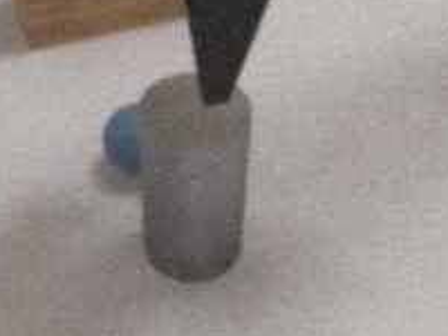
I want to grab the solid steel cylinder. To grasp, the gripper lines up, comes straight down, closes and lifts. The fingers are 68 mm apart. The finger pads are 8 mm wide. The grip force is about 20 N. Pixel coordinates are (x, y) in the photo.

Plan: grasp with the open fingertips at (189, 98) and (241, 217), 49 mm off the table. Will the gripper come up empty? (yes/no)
no
